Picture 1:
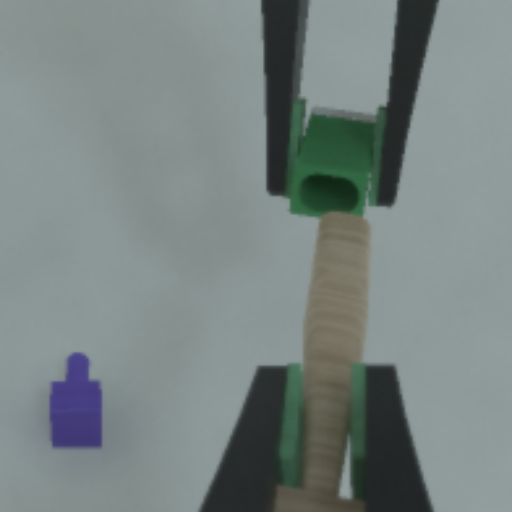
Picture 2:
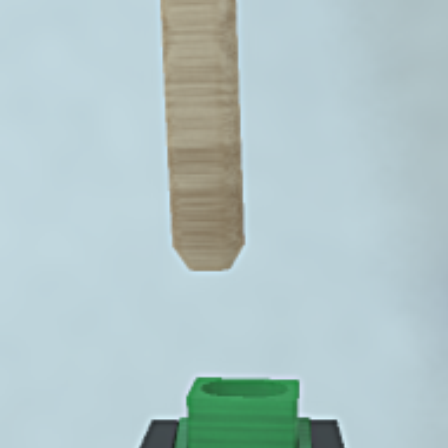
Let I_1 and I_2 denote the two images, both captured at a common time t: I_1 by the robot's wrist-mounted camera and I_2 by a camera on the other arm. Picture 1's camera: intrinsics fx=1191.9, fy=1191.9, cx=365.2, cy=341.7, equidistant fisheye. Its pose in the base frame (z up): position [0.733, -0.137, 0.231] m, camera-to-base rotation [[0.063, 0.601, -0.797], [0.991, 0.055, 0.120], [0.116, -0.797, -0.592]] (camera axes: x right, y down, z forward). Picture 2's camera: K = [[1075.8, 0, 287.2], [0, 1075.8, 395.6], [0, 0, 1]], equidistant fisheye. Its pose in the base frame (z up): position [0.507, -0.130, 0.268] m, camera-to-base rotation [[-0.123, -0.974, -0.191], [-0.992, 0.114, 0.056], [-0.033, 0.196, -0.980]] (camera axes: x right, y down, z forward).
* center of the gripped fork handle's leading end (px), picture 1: (345, 222)
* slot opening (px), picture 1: (328, 194)
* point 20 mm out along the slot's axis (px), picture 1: (320, 229)
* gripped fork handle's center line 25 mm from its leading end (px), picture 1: (341, 263)
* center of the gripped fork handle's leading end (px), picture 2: (209, 267)
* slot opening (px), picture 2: (244, 388)
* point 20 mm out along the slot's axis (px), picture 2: (244, 276)
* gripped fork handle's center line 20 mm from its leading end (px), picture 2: (204, 150)
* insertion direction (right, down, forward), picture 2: [-0.01, 0.96, 0.27]
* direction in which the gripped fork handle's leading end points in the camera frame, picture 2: [0.03, 0.93, 0.36]
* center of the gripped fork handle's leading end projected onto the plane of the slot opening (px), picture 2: (210, 393)
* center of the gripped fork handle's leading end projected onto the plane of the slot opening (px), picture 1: (352, 183)

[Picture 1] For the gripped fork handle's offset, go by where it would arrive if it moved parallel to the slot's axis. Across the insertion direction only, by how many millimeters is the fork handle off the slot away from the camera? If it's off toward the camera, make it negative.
-4.2 mm

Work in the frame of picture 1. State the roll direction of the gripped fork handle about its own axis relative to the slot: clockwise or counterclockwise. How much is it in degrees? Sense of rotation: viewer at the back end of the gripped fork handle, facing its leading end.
4° clockwise

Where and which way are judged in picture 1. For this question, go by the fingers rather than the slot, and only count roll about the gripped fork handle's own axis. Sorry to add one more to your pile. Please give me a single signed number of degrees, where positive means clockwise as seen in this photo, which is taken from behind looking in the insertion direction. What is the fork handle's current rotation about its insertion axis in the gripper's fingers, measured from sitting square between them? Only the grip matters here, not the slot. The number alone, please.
13

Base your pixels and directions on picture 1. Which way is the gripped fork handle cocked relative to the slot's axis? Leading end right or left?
left

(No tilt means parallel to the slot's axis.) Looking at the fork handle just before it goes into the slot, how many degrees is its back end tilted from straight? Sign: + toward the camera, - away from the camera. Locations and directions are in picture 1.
+6°

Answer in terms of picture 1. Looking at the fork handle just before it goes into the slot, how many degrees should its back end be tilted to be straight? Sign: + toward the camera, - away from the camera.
-6°
